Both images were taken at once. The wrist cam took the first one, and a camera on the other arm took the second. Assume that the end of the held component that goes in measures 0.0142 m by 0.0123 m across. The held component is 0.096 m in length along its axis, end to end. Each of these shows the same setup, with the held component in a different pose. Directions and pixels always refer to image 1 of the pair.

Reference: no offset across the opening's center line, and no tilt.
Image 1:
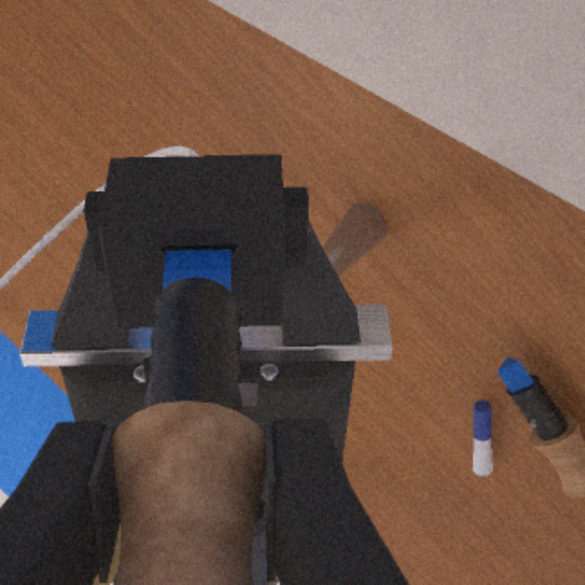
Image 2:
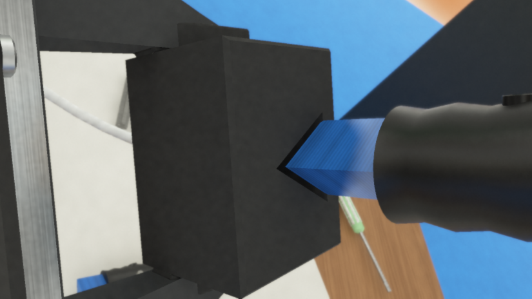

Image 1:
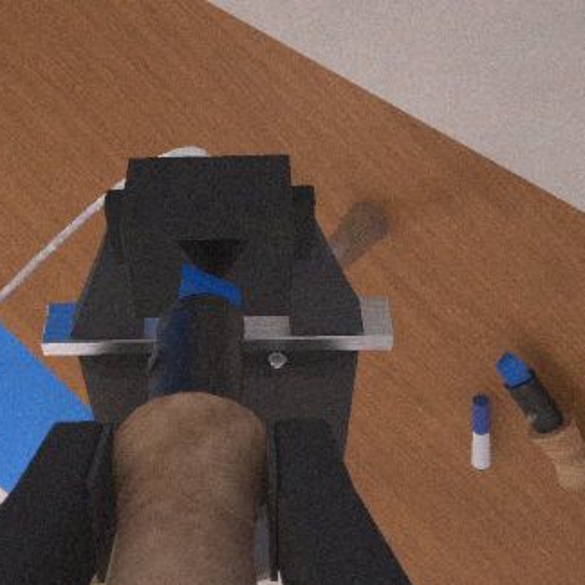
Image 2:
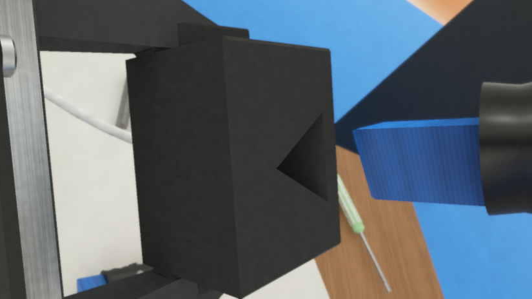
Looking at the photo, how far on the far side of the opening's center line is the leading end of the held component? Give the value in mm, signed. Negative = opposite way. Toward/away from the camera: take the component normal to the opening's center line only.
0.0
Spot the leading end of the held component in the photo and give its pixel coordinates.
(203, 288)
